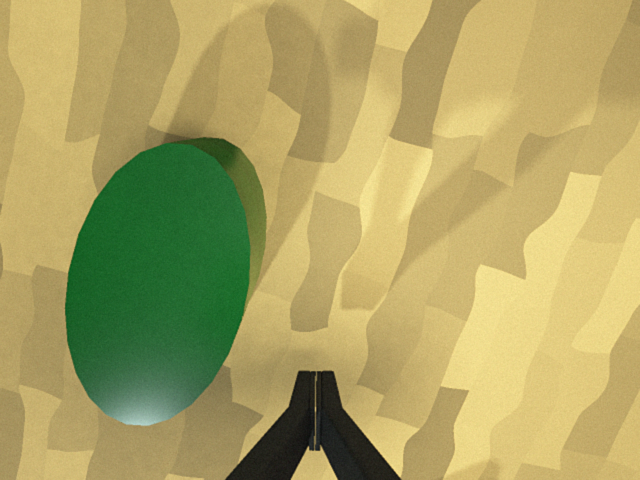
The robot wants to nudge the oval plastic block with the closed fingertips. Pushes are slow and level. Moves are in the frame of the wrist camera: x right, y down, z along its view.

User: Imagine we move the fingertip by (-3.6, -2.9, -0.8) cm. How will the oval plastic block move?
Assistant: It slides along with almost no turn.

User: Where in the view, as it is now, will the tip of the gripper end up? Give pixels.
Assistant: (207, 309)

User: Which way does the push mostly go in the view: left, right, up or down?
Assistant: left

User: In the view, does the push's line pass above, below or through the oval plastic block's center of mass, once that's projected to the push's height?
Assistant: Through it
